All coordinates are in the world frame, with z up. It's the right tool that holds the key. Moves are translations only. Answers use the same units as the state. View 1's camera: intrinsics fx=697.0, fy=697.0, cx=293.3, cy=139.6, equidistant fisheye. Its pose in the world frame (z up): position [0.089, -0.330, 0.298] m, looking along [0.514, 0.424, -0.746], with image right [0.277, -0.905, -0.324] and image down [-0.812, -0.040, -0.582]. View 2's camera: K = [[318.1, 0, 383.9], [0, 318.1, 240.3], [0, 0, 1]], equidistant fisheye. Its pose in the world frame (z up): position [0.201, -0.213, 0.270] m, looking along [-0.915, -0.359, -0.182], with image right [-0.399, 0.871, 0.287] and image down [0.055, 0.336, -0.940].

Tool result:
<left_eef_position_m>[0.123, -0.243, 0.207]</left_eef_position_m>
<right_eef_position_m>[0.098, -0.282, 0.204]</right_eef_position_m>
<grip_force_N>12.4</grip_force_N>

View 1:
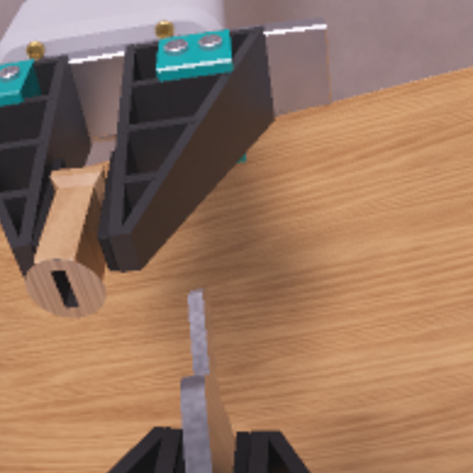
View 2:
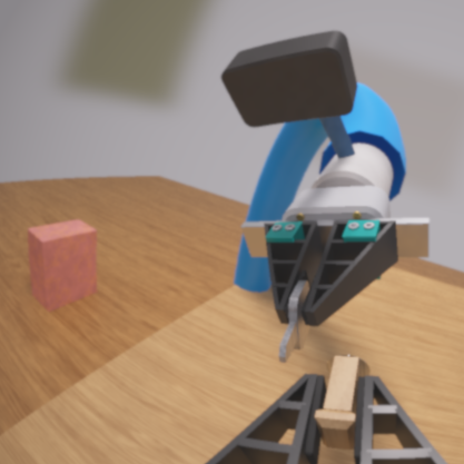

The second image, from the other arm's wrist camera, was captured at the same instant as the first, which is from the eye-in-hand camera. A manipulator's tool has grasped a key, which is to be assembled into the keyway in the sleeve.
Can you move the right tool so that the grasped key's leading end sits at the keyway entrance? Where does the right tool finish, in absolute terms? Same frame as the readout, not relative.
[0.092, -0.259, 0.211]
